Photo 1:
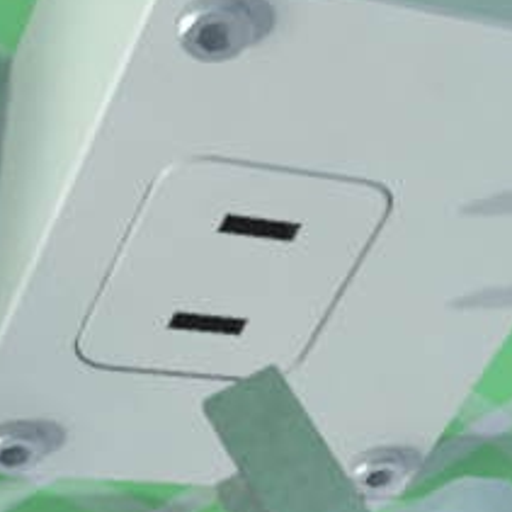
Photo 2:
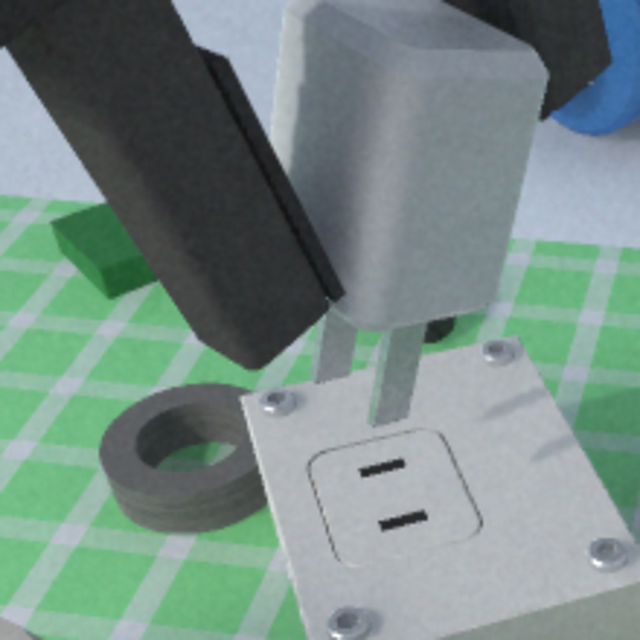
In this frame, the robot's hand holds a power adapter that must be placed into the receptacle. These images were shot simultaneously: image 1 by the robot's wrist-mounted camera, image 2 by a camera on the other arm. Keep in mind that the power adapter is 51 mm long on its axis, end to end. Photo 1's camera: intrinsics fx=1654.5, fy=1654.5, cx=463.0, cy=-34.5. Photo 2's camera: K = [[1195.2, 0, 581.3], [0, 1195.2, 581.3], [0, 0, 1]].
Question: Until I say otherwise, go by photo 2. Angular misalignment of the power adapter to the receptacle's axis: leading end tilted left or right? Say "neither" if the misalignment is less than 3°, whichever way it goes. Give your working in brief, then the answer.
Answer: Leading end at x=357, y=400
50 mm back along its center line: x=421, y=33
If it were straight, that would be at x=293, y=43
The difference has a component of 130.2 px right
At about 8.77 px/mm, that's 130.2 / 8.77 = 14.8 mm
Its back end leans asin(14.8 / 50) = 17° that way, so its leading end points left
Answer: Left
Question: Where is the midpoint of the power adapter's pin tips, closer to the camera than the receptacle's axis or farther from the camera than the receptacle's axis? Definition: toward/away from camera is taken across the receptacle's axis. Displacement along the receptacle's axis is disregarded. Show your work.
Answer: Photo 2: leading end at x=357, y=400, receptacle at x=392, y=493
Photo 1: leading end at x=243, y=427, receptacle at x=233, y=276
Let g be the gap along the axis, d the offset away from photo 2's camera, and s the offset to the right in photo 2
s ≈ -2.7 mm
In photo 2 it looks 13.7 mm out along the axis: 0.75 g + 0.66 d + 0.01 s = 13.7
In photo 1 it looks 11.8 mm out along the axis: 0.76 g - 0.52 d + 0.38 s = 11.8
Solving: g = 17.5 mm, d = 0.9 mm
Answer: Farther
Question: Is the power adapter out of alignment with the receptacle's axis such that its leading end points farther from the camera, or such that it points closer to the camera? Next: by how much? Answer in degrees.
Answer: Closer, 7°
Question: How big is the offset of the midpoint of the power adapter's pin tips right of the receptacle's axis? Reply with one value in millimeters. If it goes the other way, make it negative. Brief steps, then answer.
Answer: Leading end at x=357, y=400, receptacle at x=392, y=493
Gap along the axis ≈ 17.5 mm
Pushed straight in, it lands at x=374, y=492
Its miss has a component of 17.9 px left
Scale that way ≈ 6.63 px/mm
Offset = 17.9 / 6.63 = 2.7 mm
Answer: -2.7
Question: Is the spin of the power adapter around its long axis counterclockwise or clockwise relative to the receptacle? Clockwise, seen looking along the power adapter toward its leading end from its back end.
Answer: Counterclockwise
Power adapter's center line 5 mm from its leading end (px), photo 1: x=272, y=476
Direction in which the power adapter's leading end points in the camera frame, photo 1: [-0.54, -0.59, 0.60]
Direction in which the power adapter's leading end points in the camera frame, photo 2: [-0.26, 0.78, 0.57]
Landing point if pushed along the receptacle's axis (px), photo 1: x=212, y=263
